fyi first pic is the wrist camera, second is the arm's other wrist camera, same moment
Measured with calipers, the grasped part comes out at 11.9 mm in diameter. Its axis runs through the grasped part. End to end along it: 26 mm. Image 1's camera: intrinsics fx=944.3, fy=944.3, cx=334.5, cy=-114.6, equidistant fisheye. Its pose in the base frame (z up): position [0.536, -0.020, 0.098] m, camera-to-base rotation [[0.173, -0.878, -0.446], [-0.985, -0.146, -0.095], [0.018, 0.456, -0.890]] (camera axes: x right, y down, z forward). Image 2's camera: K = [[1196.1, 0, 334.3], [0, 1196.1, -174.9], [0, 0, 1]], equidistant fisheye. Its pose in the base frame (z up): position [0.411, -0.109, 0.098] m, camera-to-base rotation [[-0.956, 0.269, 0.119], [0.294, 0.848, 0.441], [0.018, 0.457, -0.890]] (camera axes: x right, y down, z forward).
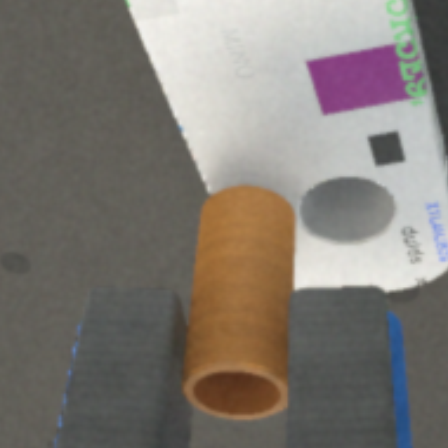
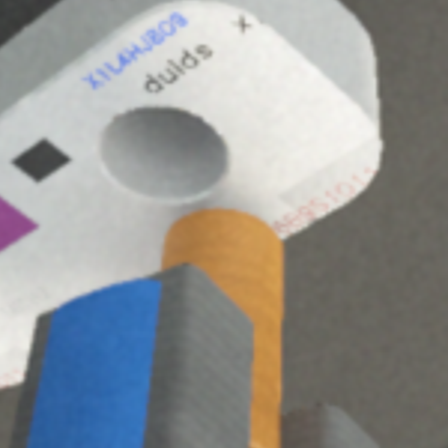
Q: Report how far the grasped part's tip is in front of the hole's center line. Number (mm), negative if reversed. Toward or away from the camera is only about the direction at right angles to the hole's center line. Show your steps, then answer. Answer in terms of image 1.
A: Image 1: tip at [248, 218], hole at [347, 212]
Image 2: tip at [223, 249], hole at [162, 156]
Let g be the gap along the axis, d the offset away from image 1's camera, and s the offset to the right in image 1
s ≈ -12.5 mm
In image 1 it looks 0.4 mm out along the axis: 0.73 g + 0.68 d + 0.05 s = 0.4
In image 2 it looks 8.4 mm out along the axis: 0.69 g - 0.42 d - 0.59 s = 8.4
Solving: g = 1.5 mm, d = -0.1 mm
Answer: 0.1
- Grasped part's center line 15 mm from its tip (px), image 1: [242, 311]
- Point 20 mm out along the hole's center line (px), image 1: [352, 338]
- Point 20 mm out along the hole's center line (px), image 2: [140, 318]
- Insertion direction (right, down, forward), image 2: [-0.02, -0.46, 0.89]
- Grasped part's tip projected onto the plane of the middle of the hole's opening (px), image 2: [223, 238]
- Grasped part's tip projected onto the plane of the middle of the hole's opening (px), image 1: [249, 209]
